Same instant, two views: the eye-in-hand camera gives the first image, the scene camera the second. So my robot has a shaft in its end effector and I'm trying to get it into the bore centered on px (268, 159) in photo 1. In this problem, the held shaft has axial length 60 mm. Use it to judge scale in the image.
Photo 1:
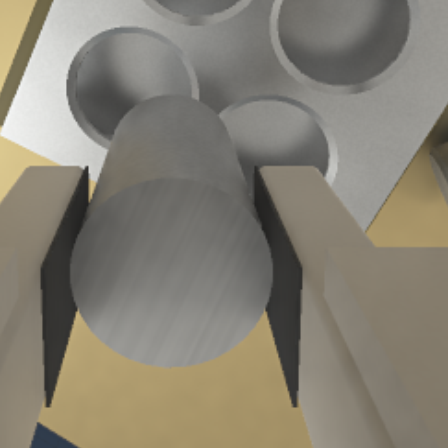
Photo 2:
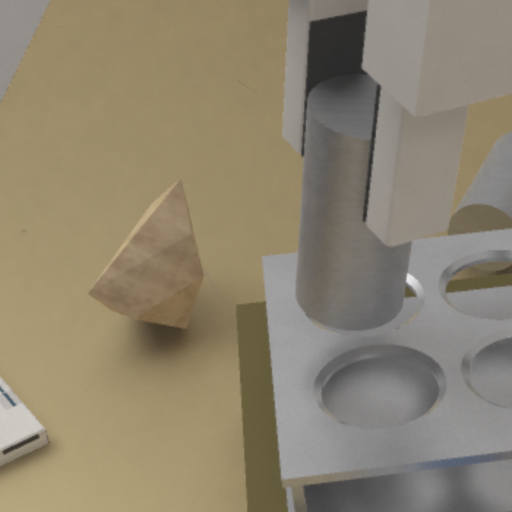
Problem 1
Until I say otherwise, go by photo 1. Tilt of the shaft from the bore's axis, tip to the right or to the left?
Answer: Left
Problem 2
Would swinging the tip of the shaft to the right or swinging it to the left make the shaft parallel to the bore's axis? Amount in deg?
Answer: 7° right
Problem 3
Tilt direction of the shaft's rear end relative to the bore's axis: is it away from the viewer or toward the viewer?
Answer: Toward
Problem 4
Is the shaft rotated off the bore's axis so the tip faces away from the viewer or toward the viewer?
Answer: Away
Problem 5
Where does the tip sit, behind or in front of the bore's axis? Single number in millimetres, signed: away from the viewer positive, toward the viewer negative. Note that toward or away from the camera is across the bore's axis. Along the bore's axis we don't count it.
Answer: -3.3
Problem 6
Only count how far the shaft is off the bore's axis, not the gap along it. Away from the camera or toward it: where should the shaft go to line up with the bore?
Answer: Away from it
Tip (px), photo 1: [171, 154]
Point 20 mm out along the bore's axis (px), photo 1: [270, 193]
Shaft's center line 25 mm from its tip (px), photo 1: [171, 190]
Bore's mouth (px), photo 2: [380, 385]
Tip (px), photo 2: [349, 295]
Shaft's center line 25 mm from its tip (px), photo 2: [357, 221]
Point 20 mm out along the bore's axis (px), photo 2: [375, 326]
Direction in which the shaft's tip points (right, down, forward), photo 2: [-0.11, 0.70, 0.71]
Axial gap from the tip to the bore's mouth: 13.6 mm
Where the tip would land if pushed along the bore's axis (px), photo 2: [353, 333]
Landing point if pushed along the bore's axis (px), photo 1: [178, 134]
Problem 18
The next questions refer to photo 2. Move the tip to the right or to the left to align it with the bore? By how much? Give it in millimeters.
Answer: 6.3 mm right
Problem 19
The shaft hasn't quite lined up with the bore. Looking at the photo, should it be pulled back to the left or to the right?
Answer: It should be pulled back to the right.
